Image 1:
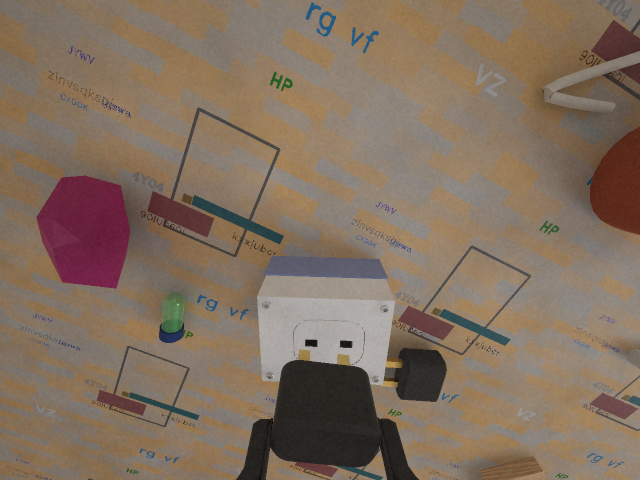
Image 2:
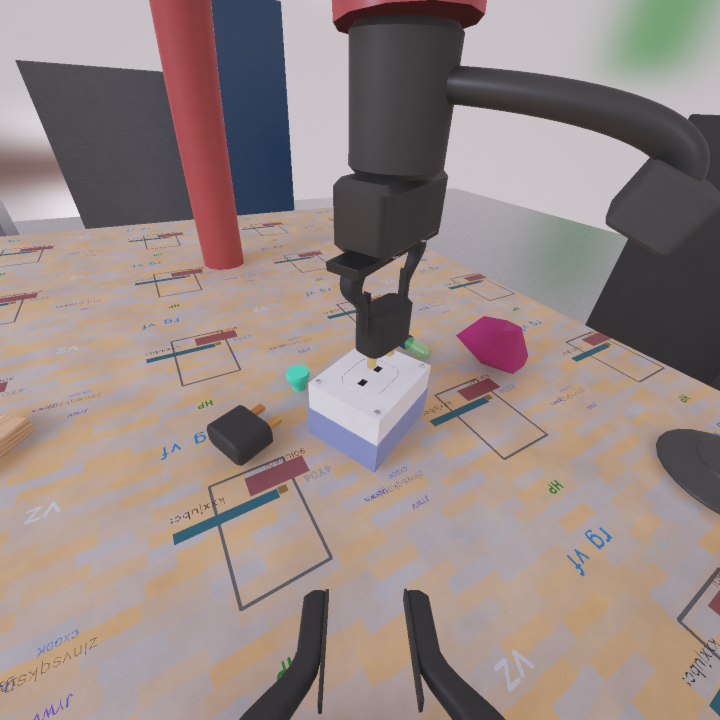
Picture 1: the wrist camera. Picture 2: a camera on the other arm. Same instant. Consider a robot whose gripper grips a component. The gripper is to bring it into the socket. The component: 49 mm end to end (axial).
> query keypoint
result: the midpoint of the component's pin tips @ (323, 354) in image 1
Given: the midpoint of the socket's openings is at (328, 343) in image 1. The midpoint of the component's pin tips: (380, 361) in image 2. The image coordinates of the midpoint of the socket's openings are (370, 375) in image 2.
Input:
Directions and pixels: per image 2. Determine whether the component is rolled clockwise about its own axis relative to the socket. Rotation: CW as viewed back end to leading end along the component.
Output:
Yes

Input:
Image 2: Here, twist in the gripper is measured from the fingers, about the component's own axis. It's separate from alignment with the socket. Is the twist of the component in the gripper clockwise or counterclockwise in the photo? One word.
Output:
clockwise

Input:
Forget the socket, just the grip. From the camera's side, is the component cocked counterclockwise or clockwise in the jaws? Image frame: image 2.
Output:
clockwise

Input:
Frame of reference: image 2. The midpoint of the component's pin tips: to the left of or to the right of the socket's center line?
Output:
Right

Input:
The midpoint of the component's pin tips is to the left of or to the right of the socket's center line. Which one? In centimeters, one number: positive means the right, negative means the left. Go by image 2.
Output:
0.72
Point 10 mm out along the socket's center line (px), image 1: (328, 355)
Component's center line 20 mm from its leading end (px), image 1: (324, 384)
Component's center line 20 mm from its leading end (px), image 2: (382, 339)
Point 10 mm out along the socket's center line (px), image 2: (371, 365)
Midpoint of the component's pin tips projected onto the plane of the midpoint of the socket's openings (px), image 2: (379, 376)
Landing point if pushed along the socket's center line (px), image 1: (323, 335)
